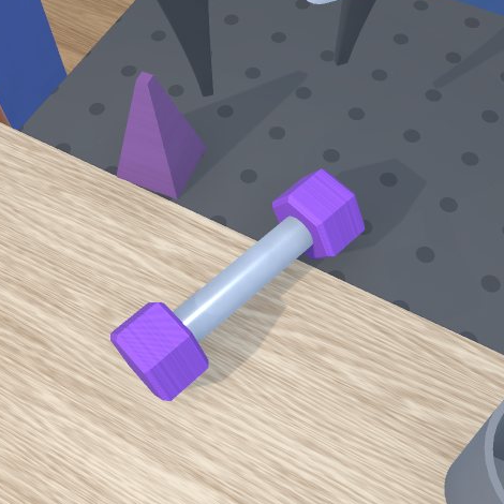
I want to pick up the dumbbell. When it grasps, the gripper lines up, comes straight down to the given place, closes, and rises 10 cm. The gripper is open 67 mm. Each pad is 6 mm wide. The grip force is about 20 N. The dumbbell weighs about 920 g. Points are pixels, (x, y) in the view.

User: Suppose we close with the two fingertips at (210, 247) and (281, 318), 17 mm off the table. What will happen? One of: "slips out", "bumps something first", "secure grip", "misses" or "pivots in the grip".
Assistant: secure grip
